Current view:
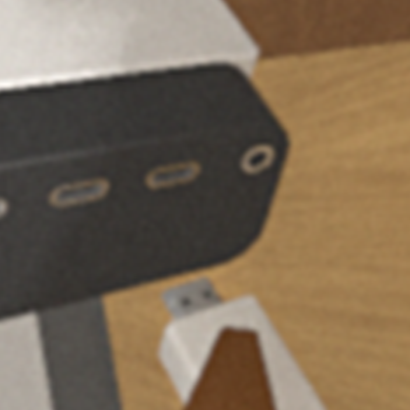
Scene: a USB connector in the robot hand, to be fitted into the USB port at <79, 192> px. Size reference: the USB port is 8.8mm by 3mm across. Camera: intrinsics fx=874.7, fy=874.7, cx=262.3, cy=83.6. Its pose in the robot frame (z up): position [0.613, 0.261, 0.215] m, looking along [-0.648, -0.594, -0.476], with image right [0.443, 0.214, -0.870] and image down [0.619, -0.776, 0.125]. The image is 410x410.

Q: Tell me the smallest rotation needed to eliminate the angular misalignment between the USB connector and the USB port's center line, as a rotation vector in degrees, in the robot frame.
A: [0, -4, 1]
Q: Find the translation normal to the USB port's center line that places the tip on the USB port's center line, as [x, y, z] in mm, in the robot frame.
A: [0.0, -6.6, 6.9]
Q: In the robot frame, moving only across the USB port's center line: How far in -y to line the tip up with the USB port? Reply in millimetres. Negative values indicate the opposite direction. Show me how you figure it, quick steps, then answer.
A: Move right ≈ -8.9 mm, along [0.00, 0.39, -0.92]
Move away from the camera ≈ 3.4 mm, along [0.00, -0.92, -0.39]
y: -8.9 × 0.39 + 3.4 × -0.92 = -6.6 mm
Final answer: 6.6
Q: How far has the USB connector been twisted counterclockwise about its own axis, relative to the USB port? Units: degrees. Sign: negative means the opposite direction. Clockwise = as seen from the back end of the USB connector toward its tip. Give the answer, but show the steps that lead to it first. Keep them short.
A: Across its tip, its midline runs from [161, 294] to [208, 279]
Matched to the USB port, that would run from [161, 294] to [208, 279]
So it's rolled about 0°
Final answer: 0
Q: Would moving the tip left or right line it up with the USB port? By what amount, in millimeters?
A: Left, 8.9 mm
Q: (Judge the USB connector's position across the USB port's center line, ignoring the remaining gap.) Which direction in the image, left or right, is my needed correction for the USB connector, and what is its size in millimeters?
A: Left, 8.9 mm
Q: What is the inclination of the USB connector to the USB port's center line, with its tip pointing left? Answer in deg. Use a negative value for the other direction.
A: 3
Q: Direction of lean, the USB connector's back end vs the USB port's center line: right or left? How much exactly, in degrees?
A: Right, 3 deg
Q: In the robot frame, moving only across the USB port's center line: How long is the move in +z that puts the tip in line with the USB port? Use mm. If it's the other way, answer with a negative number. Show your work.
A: Move right ≈ -8.9 mm, along [0.00, 0.39, -0.92]
Move away from the camera ≈ 3.4 mm, along [0.00, -0.92, -0.39]
z: -8.9 × -0.92 + 3.4 × -0.39 = 6.9 mm
Final answer: 6.9
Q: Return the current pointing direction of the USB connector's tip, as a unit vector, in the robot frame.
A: [-1.00, 0.02, 0.07]
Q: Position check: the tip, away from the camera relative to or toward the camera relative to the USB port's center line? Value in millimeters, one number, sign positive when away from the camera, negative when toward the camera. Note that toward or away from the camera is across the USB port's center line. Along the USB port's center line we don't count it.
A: -3.4
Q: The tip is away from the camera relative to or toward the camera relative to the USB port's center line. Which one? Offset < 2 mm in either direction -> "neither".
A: Toward
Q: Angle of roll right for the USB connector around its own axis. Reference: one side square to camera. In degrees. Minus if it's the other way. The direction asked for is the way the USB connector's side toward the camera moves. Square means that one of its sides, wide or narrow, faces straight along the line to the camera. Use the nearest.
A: 27
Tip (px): [185, 286]
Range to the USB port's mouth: 15.8 cm
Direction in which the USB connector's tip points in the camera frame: [-0.50, -0.63, 0.60]
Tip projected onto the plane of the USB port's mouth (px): [121, 158]
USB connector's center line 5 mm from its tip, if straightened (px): [198, 312]
